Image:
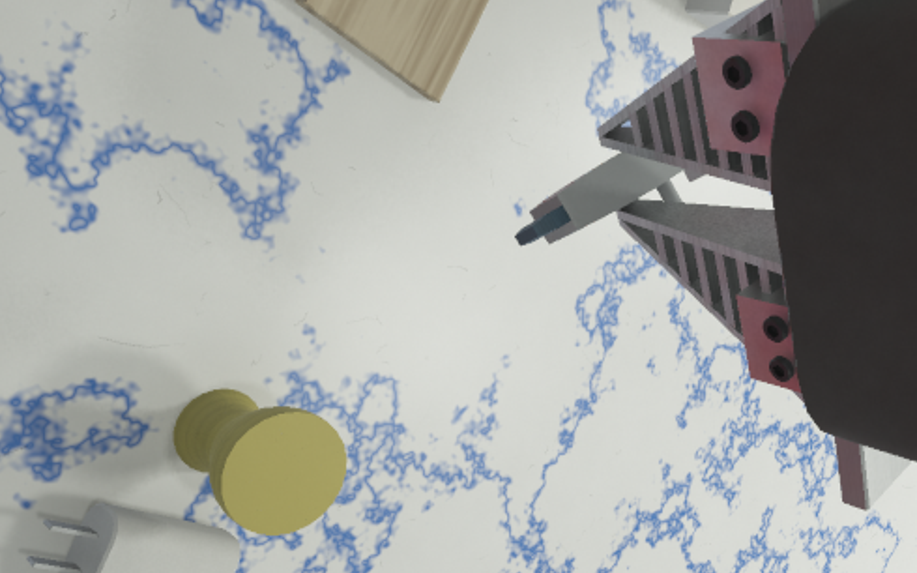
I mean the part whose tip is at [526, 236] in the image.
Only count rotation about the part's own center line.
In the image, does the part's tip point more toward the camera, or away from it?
toward
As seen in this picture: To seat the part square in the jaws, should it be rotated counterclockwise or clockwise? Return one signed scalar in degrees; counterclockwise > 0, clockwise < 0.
-26
